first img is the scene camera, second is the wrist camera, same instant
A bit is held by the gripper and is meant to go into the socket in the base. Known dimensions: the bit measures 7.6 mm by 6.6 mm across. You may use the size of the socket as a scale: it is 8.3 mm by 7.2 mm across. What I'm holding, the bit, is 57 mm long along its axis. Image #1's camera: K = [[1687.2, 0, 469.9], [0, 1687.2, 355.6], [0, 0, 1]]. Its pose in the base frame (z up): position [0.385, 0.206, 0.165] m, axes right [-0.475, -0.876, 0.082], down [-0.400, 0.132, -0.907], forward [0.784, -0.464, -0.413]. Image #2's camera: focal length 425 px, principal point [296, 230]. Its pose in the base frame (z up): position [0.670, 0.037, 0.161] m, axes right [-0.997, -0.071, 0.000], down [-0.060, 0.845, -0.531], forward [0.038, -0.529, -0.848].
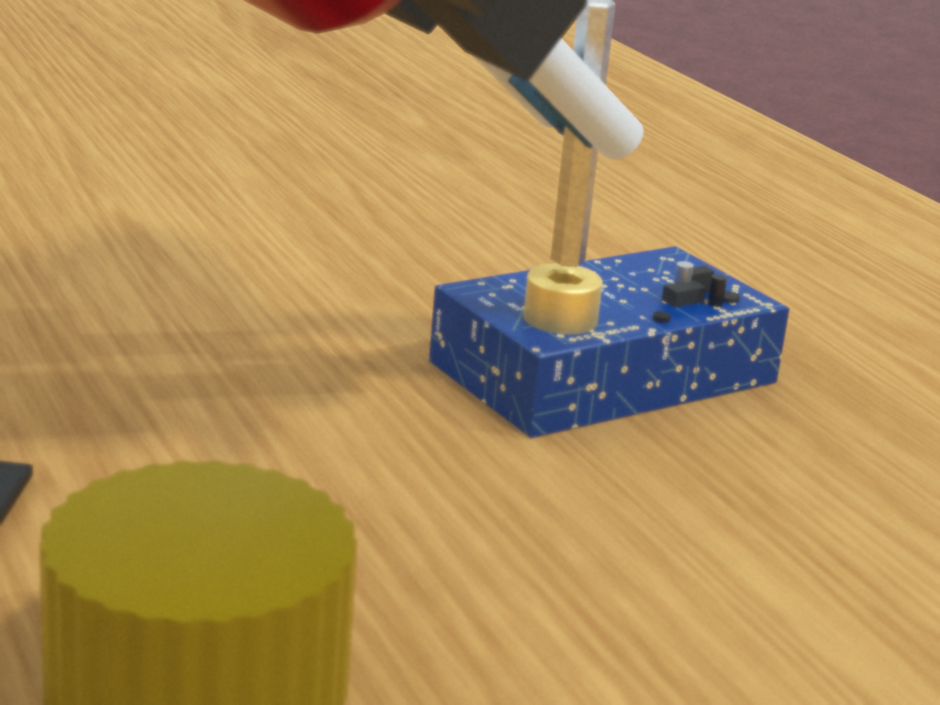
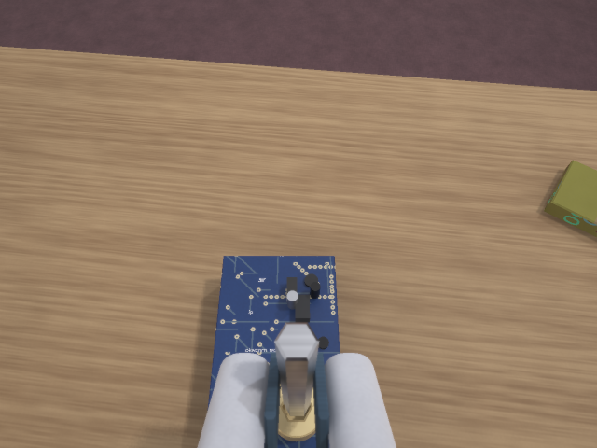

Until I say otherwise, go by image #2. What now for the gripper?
It's lined up and straight, so push it straight in.

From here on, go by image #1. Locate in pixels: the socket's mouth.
[565, 276]

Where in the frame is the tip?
[567, 261]

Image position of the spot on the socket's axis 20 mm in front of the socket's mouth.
[575, 190]

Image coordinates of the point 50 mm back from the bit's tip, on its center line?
[593, 35]

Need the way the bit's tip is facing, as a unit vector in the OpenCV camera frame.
[-0.08, 0.91, 0.41]

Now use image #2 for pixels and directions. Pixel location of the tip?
[296, 403]

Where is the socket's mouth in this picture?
[296, 406]

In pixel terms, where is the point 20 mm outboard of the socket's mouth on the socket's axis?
[296, 391]

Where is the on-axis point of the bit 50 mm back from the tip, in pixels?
[296, 352]

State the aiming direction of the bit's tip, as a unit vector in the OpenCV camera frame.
[0.00, 0.53, 0.85]

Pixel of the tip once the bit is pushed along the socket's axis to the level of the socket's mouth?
[296, 406]

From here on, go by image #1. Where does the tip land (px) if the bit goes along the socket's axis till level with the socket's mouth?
[565, 276]
